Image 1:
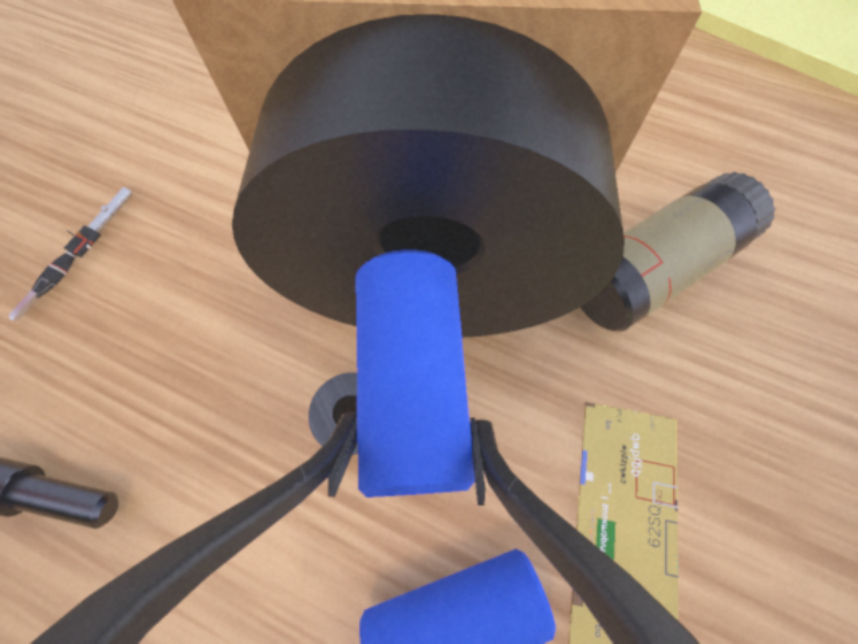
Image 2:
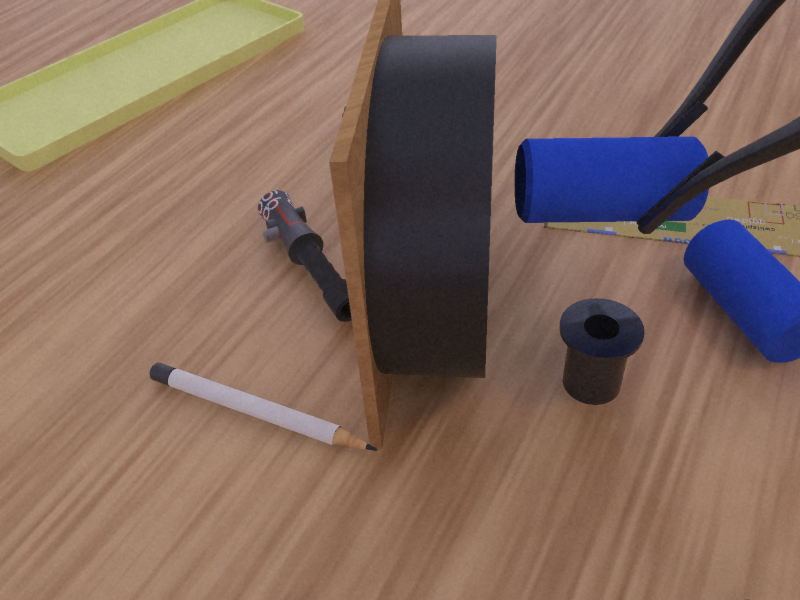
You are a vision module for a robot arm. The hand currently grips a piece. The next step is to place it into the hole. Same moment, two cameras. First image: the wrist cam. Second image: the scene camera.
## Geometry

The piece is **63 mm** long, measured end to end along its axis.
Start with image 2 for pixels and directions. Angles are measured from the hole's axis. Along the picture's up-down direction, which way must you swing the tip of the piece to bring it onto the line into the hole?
Upward
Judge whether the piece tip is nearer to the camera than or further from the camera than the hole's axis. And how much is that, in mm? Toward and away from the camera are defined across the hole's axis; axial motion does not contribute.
7.2 mm nearer
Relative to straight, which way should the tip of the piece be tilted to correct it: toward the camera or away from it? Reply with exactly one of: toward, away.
away
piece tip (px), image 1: (406, 271)
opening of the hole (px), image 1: (429, 249)
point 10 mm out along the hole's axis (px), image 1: (427, 277)
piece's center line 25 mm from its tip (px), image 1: (410, 350)
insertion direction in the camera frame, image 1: [0.05, -0.92, 0.39]
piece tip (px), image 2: (519, 181)
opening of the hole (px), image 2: (491, 177)
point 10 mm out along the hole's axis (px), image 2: (519, 178)
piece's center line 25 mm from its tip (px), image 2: (589, 180)
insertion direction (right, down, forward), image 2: [-0.99, -0.03, 0.11]
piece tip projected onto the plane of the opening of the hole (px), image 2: (491, 180)
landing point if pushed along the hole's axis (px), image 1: (408, 243)
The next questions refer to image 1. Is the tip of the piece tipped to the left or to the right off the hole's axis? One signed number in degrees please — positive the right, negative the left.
-7
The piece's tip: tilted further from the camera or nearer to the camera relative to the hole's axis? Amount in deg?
2° nearer
